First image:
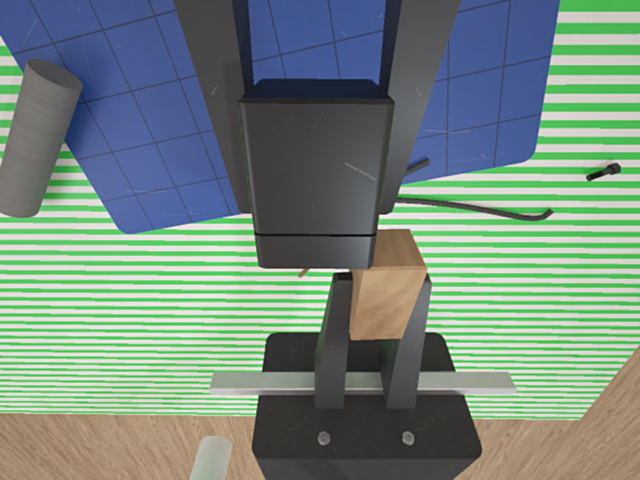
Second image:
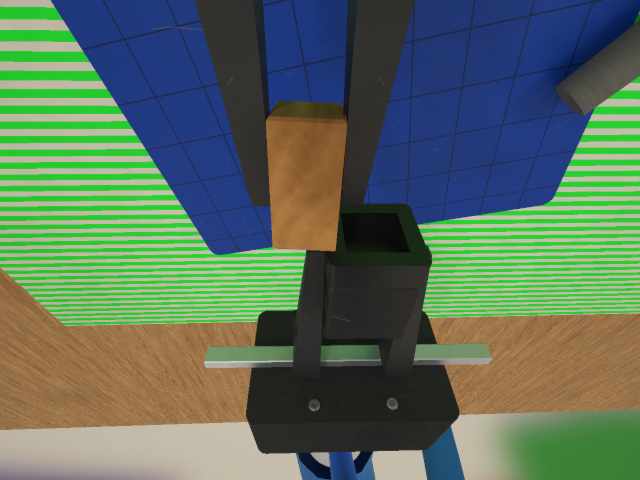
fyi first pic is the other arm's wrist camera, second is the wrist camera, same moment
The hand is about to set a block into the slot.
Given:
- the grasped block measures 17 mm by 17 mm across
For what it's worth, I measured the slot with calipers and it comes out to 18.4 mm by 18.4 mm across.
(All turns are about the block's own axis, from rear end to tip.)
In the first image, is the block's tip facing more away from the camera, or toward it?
Toward
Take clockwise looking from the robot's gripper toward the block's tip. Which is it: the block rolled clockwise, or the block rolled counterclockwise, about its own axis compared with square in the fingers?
Clockwise
